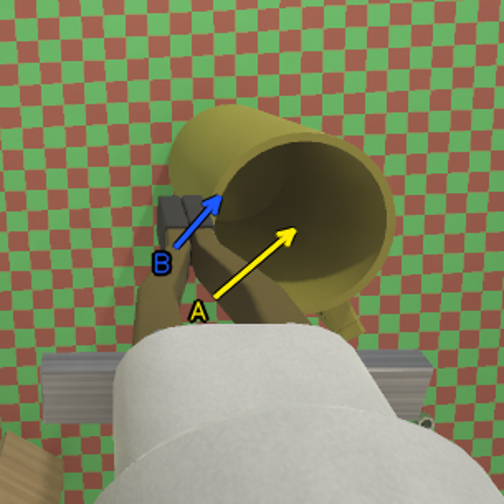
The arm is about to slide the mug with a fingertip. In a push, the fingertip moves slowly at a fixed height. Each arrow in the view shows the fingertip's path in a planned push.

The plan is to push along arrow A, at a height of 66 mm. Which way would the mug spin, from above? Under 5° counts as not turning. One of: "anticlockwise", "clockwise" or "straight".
anticlockwise
